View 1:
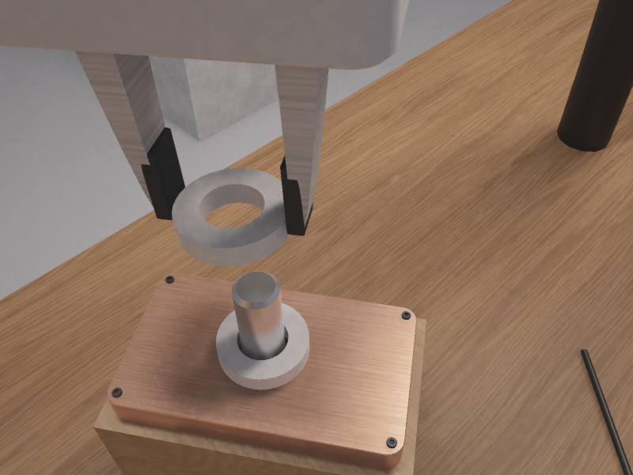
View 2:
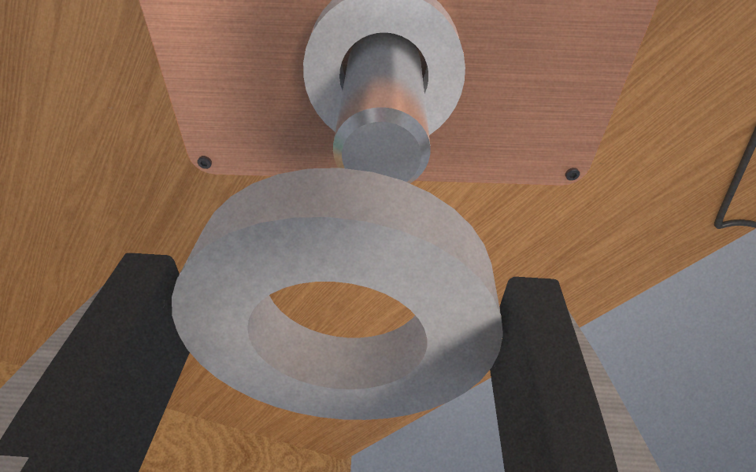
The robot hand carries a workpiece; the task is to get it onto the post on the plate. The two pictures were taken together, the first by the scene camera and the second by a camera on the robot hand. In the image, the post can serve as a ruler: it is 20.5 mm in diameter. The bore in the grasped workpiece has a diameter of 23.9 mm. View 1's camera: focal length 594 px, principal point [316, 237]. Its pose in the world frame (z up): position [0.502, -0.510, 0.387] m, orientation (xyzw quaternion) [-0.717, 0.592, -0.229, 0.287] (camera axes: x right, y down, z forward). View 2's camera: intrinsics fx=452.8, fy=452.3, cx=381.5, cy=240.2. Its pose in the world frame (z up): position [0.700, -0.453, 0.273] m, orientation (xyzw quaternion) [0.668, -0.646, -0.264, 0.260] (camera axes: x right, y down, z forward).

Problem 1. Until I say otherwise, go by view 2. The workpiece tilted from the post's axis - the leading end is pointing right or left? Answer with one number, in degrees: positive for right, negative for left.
2
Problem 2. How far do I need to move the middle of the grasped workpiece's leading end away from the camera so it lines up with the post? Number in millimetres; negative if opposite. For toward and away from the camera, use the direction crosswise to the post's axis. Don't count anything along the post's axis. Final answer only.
0.0
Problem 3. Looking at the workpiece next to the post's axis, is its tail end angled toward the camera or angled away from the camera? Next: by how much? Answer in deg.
toward, 1 degree
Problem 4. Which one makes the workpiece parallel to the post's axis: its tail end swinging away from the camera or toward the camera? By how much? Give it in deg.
away, 1 degree
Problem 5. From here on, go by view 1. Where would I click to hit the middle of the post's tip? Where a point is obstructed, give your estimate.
[255, 286]
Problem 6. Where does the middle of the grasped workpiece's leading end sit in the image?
[235, 224]
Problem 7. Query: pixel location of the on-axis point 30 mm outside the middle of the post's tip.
[248, 237]
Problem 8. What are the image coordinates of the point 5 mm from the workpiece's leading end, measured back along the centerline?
[233, 214]
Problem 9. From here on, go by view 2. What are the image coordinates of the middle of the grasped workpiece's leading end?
[345, 289]
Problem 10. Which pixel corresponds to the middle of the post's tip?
[381, 157]
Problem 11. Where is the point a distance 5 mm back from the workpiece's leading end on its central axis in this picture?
[341, 316]
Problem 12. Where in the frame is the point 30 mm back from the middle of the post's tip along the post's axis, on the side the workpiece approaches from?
[378, 262]
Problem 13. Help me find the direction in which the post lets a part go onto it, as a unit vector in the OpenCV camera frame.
[0.02, -0.69, 0.72]
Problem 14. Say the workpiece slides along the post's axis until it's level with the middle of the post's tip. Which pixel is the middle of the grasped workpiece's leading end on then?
[358, 155]
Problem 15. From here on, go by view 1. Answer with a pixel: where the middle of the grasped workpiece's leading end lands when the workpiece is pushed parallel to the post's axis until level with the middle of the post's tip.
[244, 284]
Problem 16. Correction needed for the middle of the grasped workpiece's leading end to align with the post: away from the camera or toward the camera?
toward
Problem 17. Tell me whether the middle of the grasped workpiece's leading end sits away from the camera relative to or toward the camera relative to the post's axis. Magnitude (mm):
away, 2.0 mm
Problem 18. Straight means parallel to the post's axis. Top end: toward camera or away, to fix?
toward
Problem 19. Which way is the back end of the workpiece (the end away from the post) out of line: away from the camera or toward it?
Away from the camera
